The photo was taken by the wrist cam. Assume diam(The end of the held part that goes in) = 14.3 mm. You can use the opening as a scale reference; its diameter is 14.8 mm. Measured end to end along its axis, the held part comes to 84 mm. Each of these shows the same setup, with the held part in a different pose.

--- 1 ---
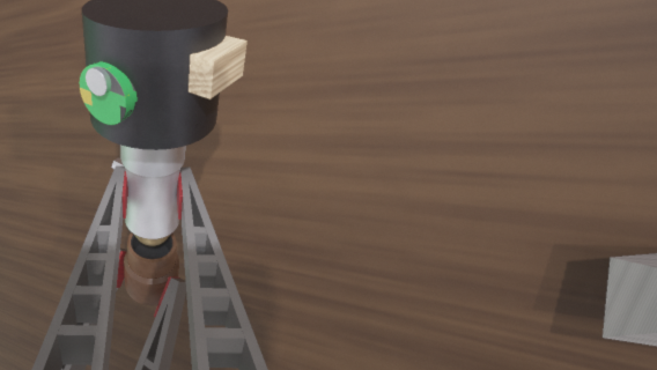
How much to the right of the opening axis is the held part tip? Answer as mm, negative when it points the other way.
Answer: 0.0
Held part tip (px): [151, 233]
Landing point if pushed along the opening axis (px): [151, 242]

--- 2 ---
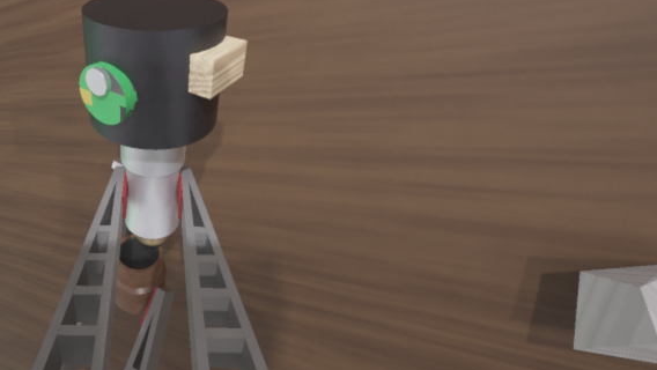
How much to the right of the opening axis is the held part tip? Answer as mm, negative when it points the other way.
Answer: 5.0
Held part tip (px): [151, 233]
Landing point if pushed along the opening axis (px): [151, 252]

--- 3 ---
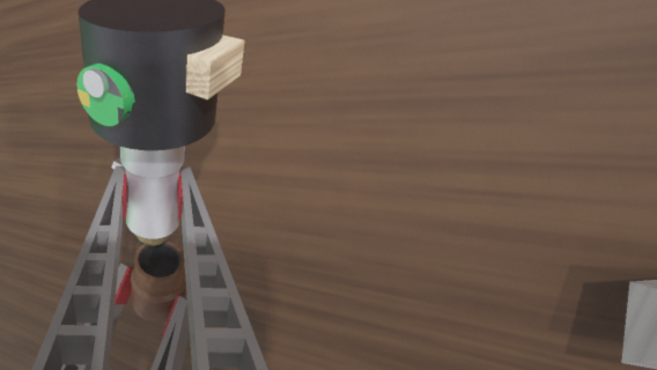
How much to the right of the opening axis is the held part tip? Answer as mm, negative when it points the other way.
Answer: -2.6
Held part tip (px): [152, 233]
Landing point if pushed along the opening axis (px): [152, 248]

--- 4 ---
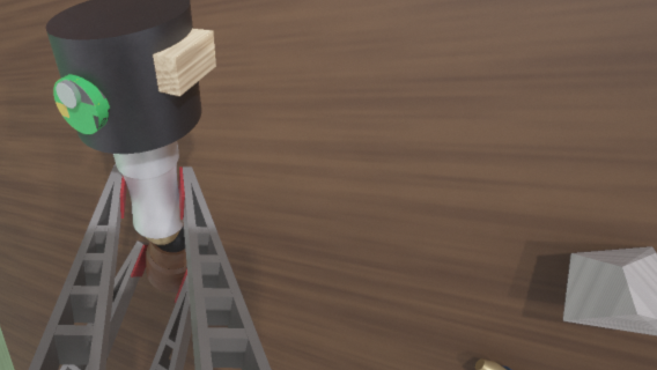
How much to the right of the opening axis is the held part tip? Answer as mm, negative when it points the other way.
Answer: -3.7
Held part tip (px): [162, 232]
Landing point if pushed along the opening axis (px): [161, 263]

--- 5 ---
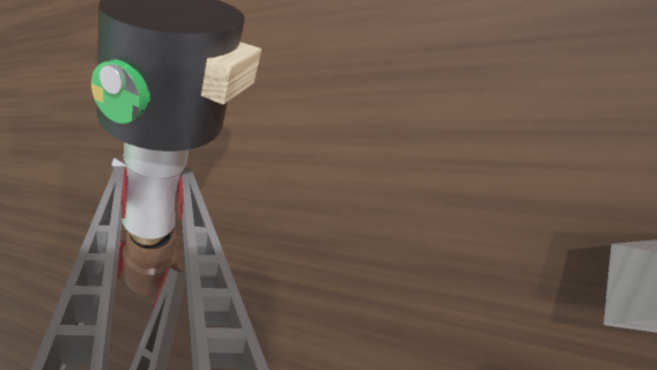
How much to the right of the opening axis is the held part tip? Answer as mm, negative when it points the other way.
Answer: -1.4
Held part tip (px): [146, 233]
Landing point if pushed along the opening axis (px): [146, 234]

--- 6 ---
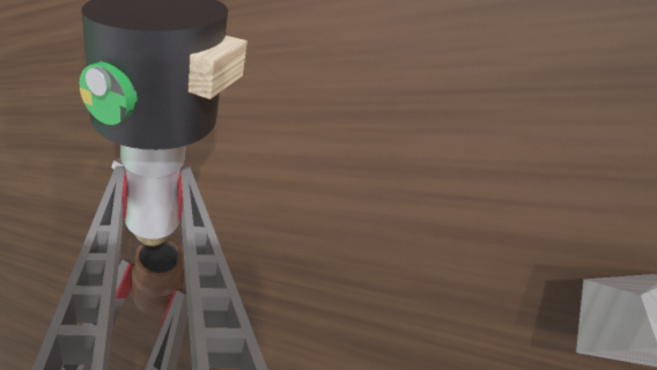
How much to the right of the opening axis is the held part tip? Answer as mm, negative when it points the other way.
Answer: -2.9
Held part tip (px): [151, 233]
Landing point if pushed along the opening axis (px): [151, 262]

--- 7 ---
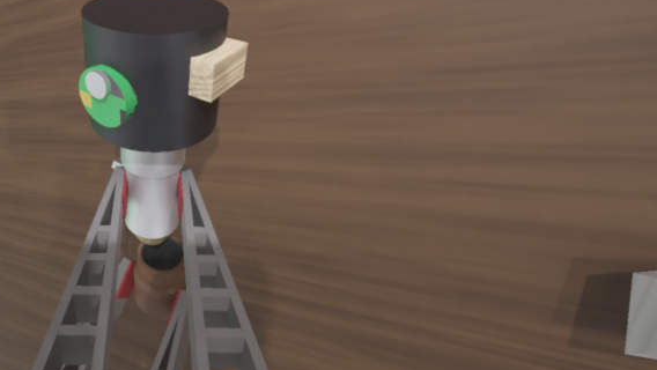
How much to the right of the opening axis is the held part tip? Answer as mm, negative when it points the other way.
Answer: -4.0
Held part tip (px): [151, 232]
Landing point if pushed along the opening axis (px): [151, 244]

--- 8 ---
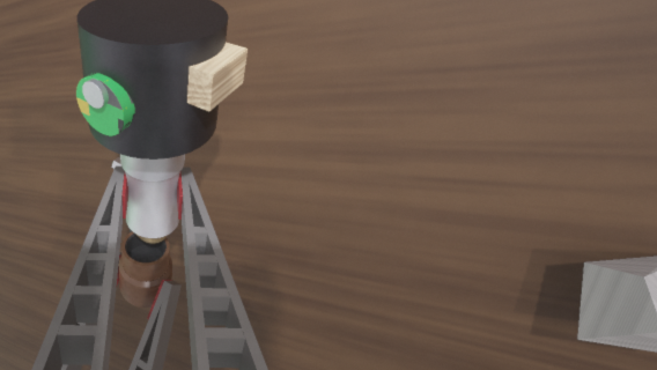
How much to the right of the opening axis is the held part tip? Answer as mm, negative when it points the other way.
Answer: 2.6
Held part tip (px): [152, 230]
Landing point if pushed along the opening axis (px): [152, 247]
